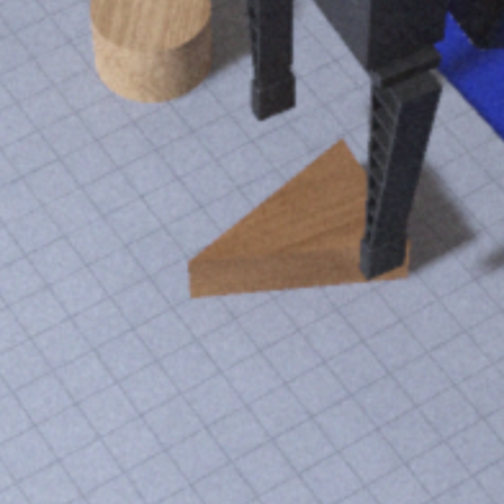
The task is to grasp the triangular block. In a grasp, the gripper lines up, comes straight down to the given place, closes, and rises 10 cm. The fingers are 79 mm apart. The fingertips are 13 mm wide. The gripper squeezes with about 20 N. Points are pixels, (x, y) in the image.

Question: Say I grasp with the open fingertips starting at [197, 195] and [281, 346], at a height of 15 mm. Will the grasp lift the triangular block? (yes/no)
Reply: yes
